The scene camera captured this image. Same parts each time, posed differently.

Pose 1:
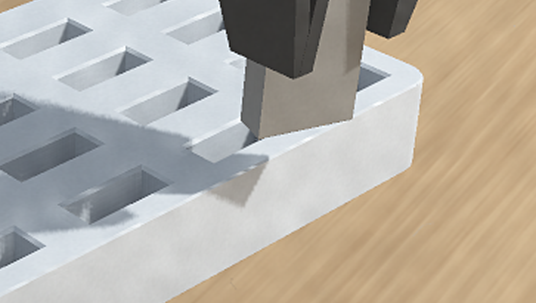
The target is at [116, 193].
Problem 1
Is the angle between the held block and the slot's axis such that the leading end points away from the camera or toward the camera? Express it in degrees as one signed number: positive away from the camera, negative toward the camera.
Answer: 2
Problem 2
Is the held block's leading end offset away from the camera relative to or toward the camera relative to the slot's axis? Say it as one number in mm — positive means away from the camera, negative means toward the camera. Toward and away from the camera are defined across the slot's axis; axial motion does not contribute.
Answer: 8.0
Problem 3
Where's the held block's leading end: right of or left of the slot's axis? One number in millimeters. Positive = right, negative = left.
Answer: 30.3
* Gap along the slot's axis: 11.3 mm

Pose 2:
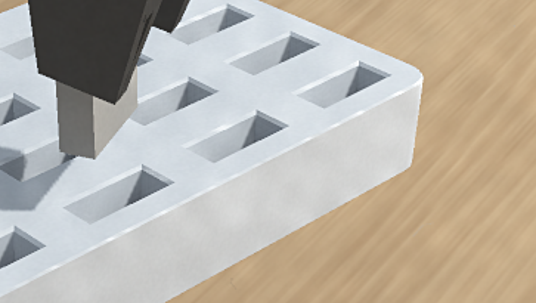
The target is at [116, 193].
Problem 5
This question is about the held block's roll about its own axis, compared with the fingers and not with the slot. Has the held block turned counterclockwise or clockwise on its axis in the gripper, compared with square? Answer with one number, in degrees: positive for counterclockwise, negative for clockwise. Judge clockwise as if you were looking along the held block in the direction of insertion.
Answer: 1
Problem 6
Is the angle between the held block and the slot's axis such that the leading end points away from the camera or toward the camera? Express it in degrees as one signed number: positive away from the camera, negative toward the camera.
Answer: 2
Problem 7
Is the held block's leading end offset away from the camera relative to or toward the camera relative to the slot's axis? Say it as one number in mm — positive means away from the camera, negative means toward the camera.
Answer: 3.4
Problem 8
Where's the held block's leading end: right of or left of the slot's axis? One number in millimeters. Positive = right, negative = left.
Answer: -3.1
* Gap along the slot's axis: 10.6 mm

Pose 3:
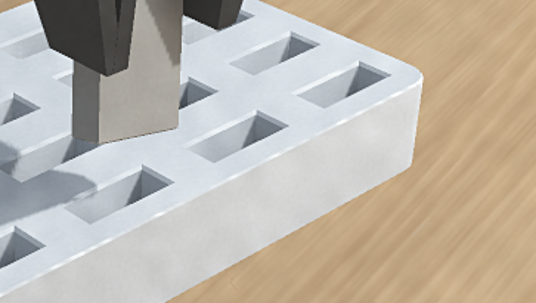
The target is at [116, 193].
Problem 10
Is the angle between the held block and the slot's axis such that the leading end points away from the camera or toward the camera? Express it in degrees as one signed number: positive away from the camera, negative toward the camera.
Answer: -16
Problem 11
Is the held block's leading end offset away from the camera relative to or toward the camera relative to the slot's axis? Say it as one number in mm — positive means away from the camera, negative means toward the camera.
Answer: -3.3
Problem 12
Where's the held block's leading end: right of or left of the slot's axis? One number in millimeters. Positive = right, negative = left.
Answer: 1.3
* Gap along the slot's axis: 13.9 mm

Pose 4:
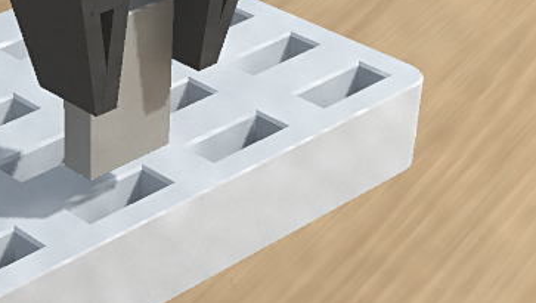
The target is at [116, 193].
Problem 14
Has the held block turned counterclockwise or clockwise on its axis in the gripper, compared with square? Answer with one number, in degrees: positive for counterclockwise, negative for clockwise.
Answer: 0
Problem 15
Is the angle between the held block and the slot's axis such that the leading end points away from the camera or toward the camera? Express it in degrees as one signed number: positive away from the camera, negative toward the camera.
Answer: 0
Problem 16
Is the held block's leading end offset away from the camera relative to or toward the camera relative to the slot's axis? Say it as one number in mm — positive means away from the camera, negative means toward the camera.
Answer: 0.0
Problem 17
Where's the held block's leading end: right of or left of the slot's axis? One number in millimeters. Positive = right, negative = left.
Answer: 0.0
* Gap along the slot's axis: 7.5 mm

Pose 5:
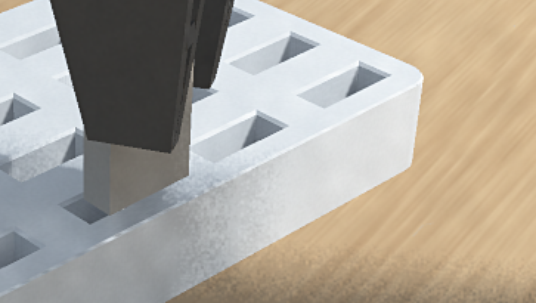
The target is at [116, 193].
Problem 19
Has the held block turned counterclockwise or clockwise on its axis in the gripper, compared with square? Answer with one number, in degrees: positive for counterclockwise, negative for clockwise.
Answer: -30
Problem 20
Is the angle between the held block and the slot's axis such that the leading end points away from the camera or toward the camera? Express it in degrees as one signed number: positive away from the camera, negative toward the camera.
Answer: 2
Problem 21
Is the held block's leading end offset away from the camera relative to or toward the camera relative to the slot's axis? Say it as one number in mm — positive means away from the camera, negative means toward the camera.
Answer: -3.5
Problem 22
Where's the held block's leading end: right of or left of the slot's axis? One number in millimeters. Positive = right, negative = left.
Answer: 3.4
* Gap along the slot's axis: 3.2 mm

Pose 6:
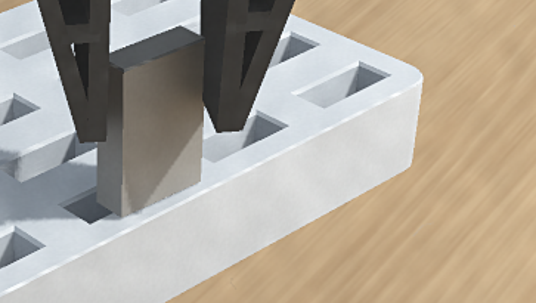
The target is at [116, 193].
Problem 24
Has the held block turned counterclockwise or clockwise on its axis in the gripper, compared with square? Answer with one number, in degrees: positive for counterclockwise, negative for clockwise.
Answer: 31
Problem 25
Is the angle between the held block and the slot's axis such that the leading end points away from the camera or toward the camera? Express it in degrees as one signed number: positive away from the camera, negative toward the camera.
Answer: 0
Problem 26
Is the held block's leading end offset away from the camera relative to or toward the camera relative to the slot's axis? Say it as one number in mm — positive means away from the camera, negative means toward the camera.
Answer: -0.1
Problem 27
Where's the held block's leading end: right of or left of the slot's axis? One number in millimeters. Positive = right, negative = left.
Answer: 5.6
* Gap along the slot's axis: 0.1 mm

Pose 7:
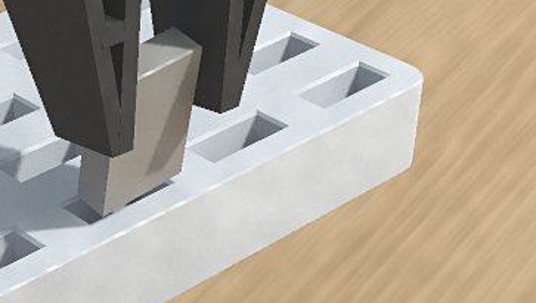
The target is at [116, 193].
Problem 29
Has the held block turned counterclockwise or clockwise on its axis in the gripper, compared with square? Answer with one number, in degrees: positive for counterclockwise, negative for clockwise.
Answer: 1
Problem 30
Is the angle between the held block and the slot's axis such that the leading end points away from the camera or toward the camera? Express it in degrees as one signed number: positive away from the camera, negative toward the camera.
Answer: 11
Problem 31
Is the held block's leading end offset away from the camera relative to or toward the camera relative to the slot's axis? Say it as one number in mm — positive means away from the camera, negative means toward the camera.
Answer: -1.8
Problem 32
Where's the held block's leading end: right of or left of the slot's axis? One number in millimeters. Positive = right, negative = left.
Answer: 2.1
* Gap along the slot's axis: 2.8 mm

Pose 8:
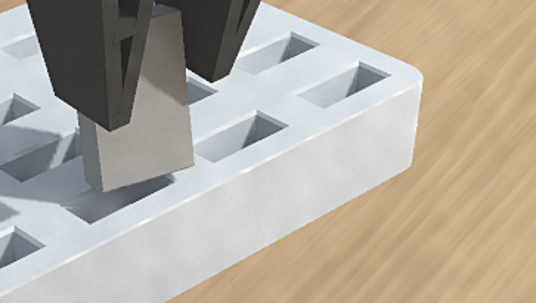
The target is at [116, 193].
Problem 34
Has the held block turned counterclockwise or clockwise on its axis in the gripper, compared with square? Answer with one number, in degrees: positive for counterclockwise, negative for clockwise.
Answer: -12
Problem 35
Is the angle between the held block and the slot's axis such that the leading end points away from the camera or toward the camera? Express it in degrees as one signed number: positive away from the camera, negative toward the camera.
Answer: -12
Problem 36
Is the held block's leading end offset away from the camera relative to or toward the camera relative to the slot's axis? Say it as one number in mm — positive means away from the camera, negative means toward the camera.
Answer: 2.5
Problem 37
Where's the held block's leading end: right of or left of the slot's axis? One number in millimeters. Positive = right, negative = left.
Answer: 4.0
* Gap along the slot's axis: 2.1 mm
